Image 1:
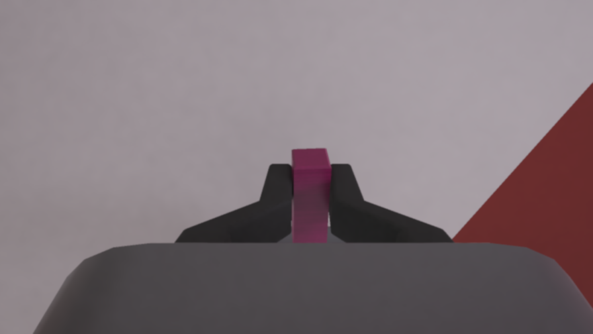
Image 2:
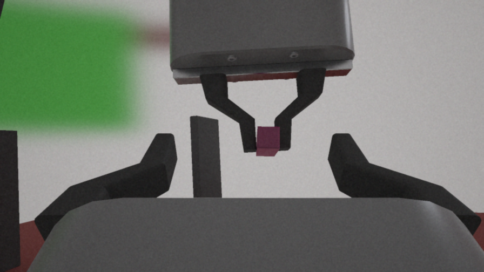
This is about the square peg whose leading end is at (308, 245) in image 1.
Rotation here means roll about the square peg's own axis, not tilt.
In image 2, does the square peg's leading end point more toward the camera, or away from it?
toward
